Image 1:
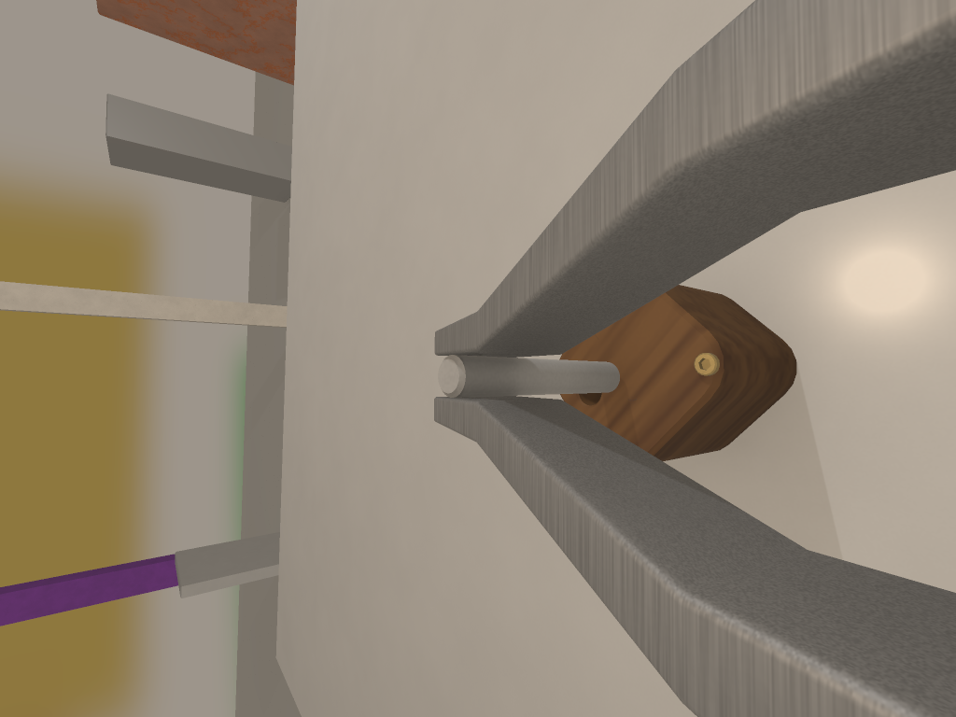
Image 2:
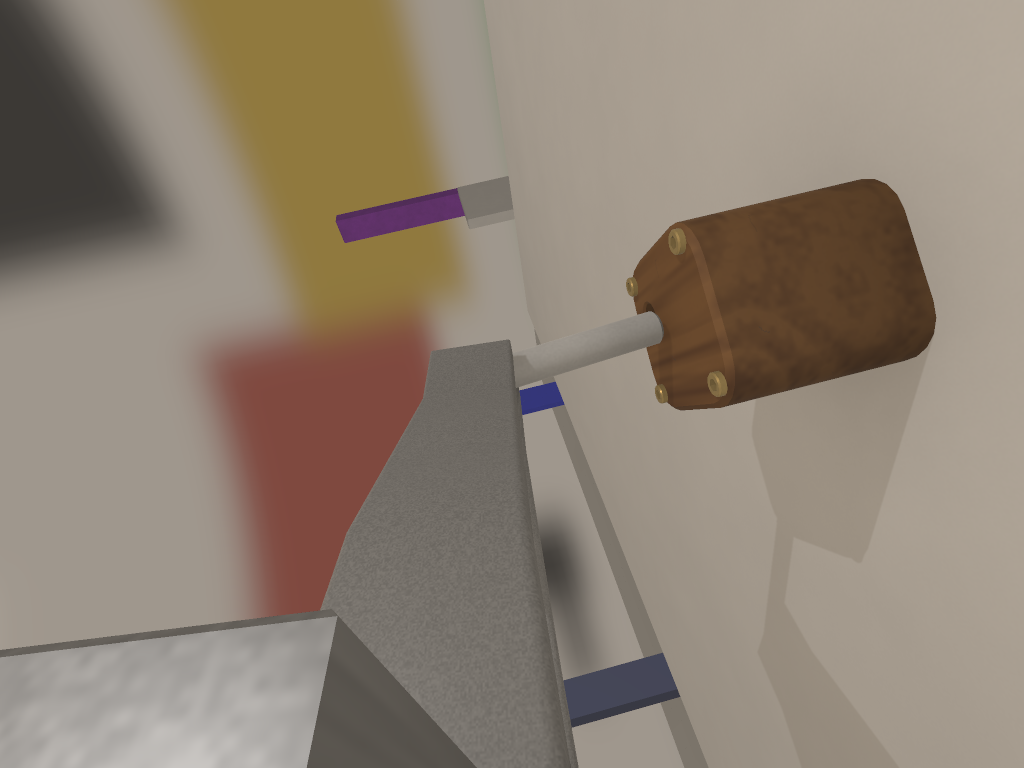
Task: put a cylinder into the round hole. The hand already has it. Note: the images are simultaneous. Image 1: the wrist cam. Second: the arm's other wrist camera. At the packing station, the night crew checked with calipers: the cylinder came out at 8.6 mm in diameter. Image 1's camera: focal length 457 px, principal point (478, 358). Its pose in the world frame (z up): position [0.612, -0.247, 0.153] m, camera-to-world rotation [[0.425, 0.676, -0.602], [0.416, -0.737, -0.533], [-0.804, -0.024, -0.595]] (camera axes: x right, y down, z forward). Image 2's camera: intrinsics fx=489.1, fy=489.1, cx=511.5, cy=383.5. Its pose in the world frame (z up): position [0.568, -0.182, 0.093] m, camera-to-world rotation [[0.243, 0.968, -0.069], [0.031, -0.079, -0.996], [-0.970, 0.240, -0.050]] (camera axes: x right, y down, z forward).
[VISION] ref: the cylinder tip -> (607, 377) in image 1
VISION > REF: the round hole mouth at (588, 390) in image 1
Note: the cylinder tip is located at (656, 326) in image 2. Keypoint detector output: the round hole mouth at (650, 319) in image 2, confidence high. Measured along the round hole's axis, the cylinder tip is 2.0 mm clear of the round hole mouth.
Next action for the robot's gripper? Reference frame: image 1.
Swing the cylinder's rear end 5° further from the camera, pivoting on its tip. Move the cylinder 3.8 mm toward the bottom of the picture and 8.7 mm further from the camera. Then slide it straight in.
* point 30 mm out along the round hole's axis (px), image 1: (512, 392)
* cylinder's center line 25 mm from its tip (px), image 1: (551, 376)
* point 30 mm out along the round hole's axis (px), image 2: (544, 345)
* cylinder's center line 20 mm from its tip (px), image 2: (584, 348)
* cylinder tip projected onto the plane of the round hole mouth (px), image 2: (664, 324)
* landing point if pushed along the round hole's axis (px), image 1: (612, 377)
